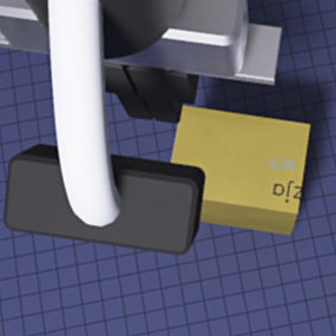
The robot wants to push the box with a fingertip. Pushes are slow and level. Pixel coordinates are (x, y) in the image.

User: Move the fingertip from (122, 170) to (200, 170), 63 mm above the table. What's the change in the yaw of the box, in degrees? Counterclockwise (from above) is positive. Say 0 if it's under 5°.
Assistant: 0
